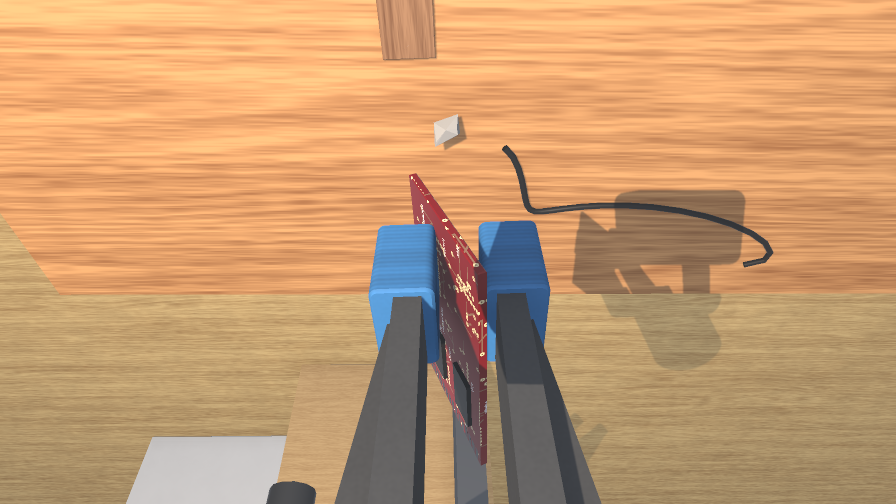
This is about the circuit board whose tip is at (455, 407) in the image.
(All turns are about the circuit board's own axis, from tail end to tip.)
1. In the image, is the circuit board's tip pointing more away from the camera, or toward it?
Away
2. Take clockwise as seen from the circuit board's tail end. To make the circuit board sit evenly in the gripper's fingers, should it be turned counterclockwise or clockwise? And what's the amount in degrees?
Clockwise, 22 deg
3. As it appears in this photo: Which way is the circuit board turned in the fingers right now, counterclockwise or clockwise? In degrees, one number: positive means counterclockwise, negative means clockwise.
22
